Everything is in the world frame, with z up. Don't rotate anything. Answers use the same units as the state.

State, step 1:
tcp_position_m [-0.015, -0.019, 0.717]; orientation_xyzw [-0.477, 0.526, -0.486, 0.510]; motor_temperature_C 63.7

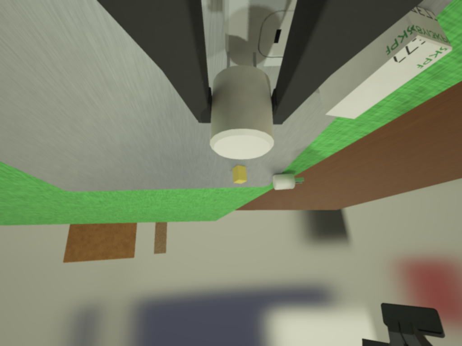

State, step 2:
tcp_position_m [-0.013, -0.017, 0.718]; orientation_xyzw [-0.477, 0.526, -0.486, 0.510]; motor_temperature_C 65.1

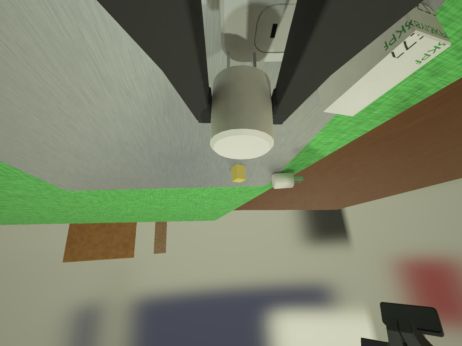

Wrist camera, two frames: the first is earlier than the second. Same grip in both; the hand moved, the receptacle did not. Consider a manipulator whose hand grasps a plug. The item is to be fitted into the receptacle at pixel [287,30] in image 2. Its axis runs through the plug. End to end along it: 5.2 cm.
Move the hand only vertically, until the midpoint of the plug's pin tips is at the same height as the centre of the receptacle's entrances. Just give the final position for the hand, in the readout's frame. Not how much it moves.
[-0.013, -0.017, 0.714]
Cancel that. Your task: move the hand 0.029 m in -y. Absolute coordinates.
[-0.013, -0.046, 0.718]
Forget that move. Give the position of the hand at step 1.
[-0.015, -0.019, 0.717]
